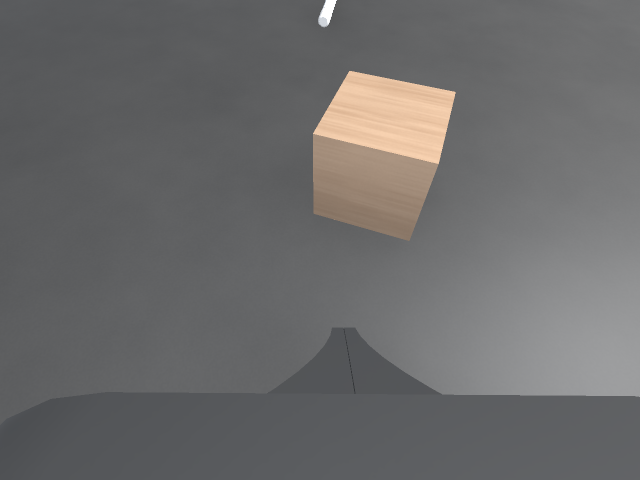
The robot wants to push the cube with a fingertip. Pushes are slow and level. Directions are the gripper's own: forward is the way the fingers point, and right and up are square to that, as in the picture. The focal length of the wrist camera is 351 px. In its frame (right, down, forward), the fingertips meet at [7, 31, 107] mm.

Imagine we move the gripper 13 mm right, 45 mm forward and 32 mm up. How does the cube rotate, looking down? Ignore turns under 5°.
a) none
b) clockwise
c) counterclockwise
a

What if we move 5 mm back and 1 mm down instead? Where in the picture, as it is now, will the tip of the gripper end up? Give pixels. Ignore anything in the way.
[343, 352]

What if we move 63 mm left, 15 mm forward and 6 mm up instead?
[155, 296]

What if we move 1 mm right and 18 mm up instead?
[349, 287]
